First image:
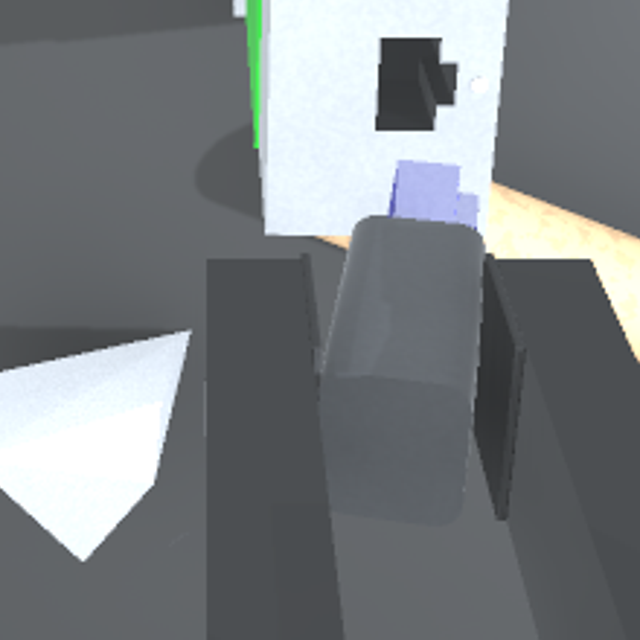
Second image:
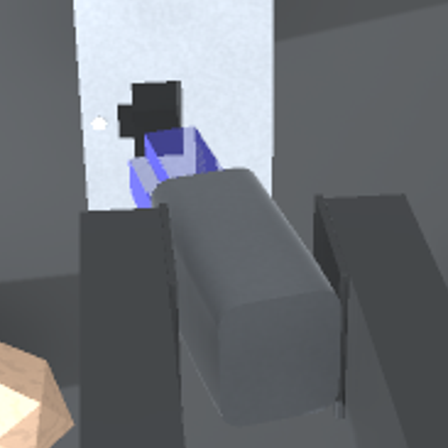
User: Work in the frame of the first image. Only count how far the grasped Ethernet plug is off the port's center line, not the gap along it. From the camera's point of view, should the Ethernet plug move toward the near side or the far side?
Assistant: Toward the near side.
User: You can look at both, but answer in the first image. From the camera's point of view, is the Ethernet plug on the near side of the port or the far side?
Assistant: The far side.
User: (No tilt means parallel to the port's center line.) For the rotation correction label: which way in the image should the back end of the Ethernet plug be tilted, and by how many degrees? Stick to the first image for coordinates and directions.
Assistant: Right, 11.4°
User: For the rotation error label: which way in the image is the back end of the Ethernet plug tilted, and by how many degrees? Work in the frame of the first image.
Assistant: Left, 11.4°
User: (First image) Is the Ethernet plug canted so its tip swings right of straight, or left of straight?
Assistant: Right
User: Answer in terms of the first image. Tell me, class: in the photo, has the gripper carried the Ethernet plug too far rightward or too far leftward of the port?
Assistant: It has carried it too far leftward.
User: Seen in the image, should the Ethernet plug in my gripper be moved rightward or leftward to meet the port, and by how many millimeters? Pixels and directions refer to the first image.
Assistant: Rightward, 1.9 mm
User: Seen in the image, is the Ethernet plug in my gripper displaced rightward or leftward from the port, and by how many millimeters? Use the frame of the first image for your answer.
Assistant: Leftward, 1.9 mm
